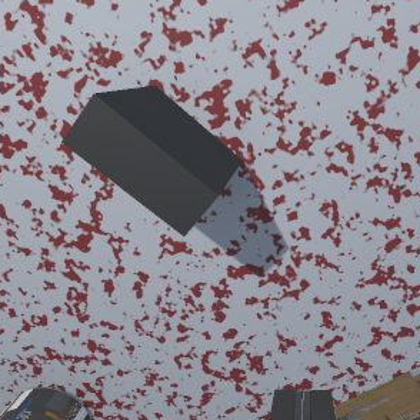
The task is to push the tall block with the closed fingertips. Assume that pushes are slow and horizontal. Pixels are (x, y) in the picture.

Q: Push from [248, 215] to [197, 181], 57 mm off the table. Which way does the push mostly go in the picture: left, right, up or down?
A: left

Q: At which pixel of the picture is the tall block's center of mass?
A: [168, 152]

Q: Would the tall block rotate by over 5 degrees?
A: No.
